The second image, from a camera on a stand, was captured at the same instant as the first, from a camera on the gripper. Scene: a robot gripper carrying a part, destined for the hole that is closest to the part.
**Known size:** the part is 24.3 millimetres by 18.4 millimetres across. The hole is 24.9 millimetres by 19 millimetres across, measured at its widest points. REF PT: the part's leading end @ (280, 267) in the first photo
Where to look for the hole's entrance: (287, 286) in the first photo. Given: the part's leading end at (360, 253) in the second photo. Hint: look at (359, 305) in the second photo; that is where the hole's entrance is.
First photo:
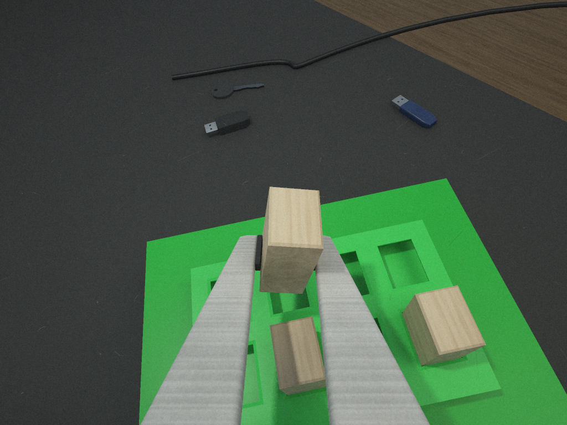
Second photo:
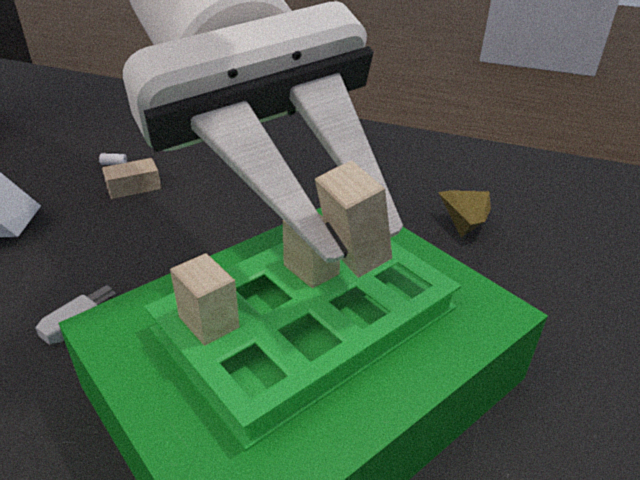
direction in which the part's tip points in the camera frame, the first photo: [-0.13, 0.56, 0.82]
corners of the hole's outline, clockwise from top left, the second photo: (327, 299), (356, 284), (391, 310), (362, 328)
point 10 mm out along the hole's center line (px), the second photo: (360, 289)
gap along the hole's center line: 30.6 mm

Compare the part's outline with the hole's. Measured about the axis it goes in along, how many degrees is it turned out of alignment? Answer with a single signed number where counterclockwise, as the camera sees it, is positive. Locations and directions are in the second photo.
-10.1 degrees

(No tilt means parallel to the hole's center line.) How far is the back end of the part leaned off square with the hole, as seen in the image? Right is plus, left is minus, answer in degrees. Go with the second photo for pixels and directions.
-9.5°

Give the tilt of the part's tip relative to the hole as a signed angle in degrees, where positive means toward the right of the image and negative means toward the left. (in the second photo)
+9.5°

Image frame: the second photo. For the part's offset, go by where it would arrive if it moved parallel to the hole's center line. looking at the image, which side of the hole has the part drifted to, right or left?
left

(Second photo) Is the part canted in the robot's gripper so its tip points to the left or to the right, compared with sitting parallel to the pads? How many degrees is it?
right, 7.5 deg
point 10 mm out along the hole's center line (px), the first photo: (284, 280)
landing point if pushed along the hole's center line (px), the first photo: (287, 290)

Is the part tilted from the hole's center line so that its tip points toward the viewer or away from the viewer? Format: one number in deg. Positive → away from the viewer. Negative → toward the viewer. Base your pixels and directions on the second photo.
10.1

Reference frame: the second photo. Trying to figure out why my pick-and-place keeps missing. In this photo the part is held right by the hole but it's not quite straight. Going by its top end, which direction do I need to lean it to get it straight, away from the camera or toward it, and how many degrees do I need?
Away from the camera, 10.1°
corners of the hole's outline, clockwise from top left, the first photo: (265, 268), (299, 261), (309, 306), (273, 314)
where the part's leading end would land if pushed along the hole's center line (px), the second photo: (356, 303)
